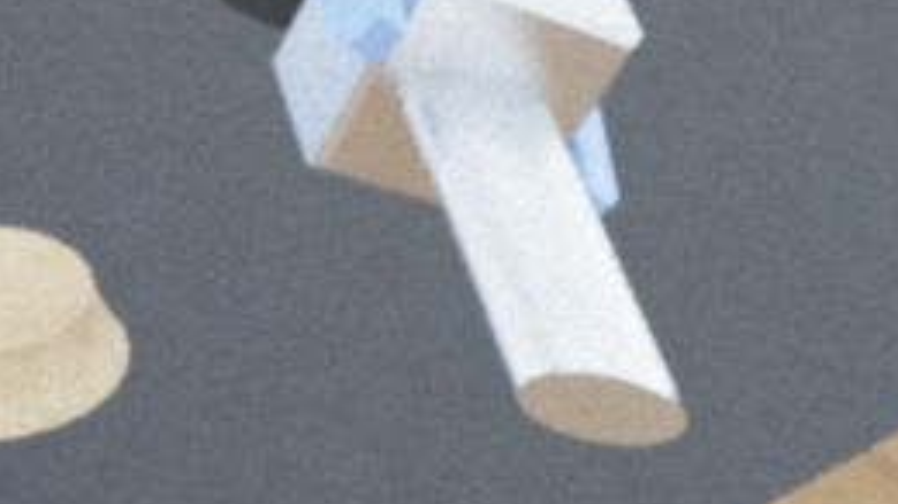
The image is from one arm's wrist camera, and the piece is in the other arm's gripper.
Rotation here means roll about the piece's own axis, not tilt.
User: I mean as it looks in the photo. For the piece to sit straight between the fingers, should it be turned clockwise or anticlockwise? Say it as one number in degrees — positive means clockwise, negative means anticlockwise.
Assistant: 18

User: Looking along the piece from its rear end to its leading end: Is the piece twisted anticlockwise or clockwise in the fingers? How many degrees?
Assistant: 18° clockwise

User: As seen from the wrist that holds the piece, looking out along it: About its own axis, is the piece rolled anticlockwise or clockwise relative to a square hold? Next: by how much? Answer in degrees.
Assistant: 18° clockwise
